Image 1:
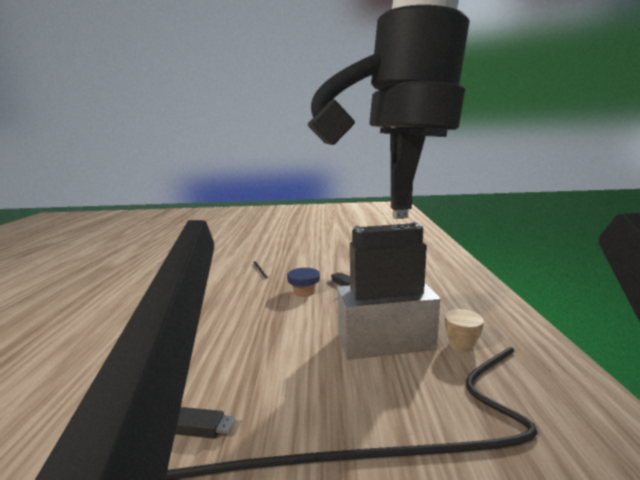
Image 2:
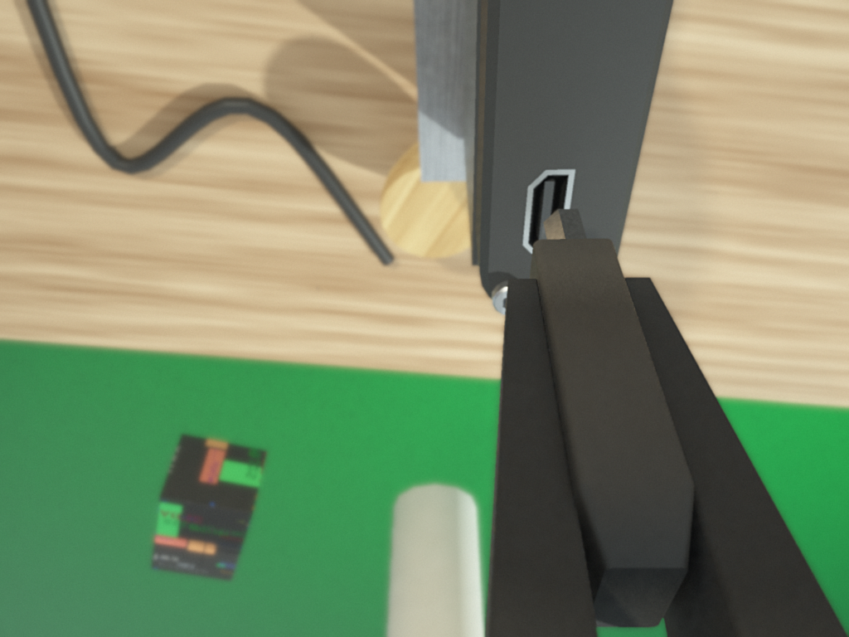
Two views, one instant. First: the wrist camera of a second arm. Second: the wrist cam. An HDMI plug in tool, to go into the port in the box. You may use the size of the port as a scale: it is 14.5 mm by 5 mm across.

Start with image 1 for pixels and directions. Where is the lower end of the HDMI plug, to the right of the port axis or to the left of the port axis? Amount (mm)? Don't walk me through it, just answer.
0 mm
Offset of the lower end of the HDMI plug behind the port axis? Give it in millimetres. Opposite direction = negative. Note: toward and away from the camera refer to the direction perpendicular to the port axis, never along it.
0
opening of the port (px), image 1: (400, 227)
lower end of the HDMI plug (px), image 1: (400, 218)
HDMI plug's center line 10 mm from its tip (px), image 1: (401, 207)
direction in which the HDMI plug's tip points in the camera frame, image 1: [0.04, 0.95, 0.30]
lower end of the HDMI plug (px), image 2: (555, 249)
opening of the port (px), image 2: (546, 216)
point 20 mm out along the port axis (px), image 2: (566, 304)
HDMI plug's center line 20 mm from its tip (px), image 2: (578, 349)
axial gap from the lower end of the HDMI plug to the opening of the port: 8 mm
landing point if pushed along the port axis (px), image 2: (548, 216)
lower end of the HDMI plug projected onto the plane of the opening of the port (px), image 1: (400, 227)
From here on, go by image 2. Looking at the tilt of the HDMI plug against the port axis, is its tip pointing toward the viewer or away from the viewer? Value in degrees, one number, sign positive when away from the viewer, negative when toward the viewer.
0
